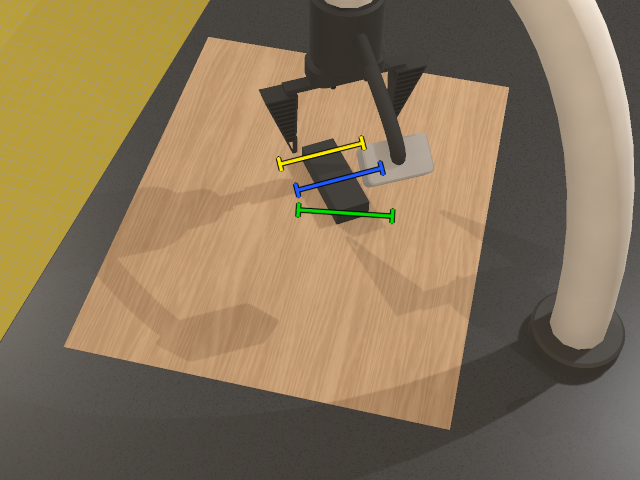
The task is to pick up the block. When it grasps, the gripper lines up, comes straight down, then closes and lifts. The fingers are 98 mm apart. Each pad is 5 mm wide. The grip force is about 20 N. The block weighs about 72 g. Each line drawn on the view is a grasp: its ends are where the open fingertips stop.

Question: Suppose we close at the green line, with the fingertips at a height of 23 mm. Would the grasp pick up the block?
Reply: No

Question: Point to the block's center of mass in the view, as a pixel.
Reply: (334, 180)
